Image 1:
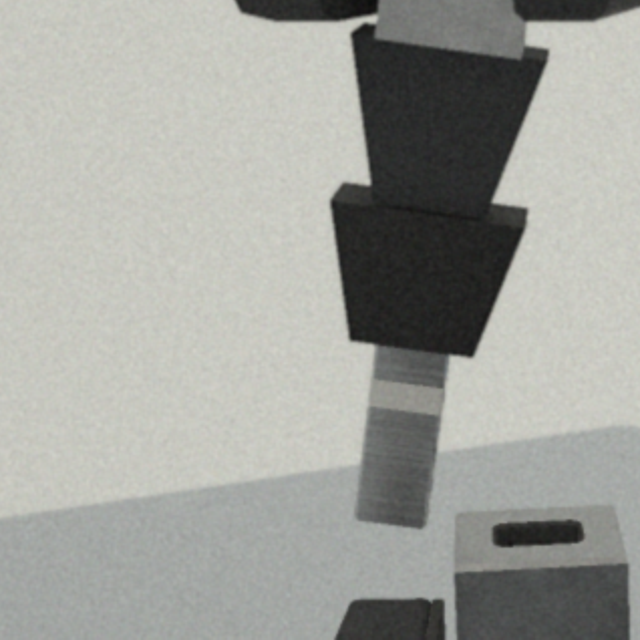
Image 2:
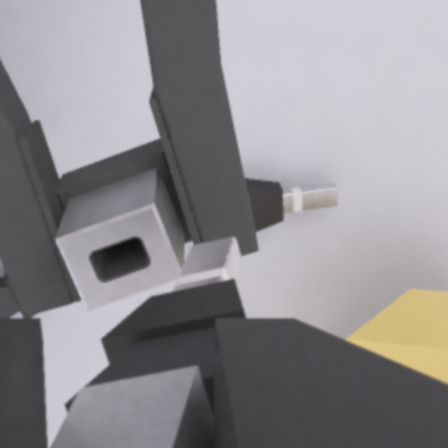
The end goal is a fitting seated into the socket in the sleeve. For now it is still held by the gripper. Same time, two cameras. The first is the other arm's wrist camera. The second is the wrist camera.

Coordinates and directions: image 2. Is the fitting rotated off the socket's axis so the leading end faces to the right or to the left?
Right
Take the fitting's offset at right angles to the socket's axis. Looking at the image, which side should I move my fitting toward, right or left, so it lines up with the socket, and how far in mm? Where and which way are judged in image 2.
Left, 11.2 mm
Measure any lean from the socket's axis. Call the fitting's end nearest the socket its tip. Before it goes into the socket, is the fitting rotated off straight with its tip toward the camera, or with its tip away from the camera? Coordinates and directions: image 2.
It's rotated with its tip toward the camera.
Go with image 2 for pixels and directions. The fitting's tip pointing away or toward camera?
toward
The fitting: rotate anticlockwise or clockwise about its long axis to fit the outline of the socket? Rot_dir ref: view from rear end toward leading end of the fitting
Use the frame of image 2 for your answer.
Anticlockwise
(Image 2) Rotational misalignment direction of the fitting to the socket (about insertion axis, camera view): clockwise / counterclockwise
clockwise
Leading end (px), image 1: (391, 516)
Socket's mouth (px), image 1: (537, 533)
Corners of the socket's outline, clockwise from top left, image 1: (495, 524), (577, 520), (581, 541), (496, 546)
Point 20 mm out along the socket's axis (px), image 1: (530, 271)
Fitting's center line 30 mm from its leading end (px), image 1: (441, 131)
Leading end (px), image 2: (216, 252)
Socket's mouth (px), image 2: (119, 259)
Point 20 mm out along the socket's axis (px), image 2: (107, 336)
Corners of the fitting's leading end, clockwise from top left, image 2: (190, 245), (235, 235), (242, 258), (197, 268)
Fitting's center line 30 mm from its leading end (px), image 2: (169, 385)
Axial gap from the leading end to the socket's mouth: 0.06 cm
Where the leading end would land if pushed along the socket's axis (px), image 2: (216, 250)
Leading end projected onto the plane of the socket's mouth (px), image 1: (391, 524)
